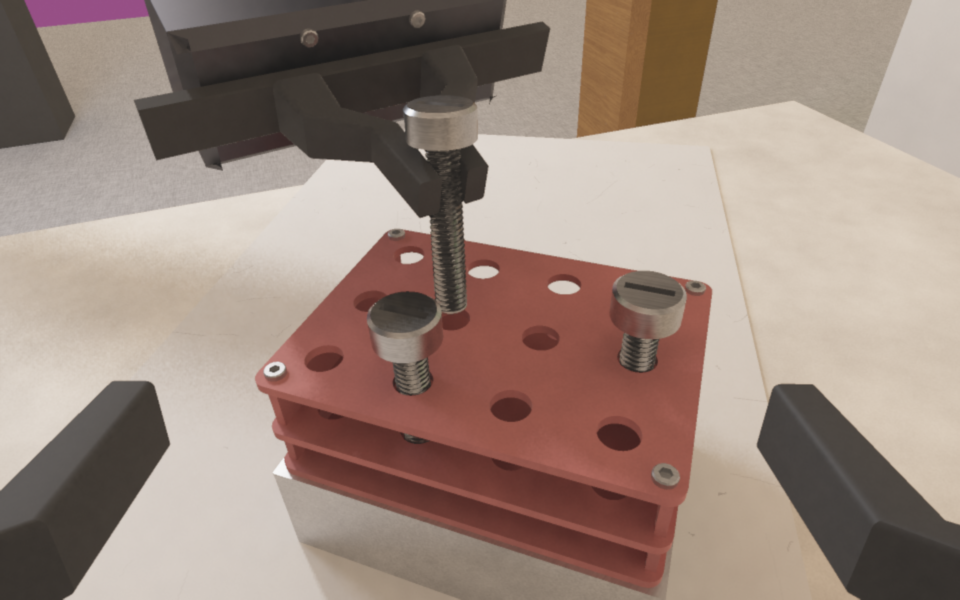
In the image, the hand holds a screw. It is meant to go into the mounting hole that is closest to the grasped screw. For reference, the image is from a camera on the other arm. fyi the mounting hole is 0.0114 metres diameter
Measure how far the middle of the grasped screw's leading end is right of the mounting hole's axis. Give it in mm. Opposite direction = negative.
0

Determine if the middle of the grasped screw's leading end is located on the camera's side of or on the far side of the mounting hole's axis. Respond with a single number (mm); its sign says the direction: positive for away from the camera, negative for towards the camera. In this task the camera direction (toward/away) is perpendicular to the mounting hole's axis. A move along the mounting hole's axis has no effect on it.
0

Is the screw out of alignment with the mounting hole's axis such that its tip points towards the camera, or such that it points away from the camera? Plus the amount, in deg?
Towards, 5°

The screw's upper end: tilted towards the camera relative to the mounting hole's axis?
No

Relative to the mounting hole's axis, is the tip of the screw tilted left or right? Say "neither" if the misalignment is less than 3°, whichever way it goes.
neither

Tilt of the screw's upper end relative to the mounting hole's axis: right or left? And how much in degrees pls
Right, 1°

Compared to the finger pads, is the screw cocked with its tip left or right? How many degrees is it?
Left, 3°

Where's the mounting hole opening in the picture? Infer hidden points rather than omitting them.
(452, 318)

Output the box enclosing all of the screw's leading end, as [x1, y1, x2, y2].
[435, 298, 466, 315]

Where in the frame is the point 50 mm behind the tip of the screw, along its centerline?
(442, 148)

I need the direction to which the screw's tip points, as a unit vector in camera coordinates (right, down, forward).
[0.02, 0.84, 0.53]

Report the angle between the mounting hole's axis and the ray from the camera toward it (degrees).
51°

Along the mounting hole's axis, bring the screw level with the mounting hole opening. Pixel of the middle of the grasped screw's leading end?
(452, 318)

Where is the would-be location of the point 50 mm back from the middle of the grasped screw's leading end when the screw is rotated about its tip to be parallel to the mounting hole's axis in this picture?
(440, 154)
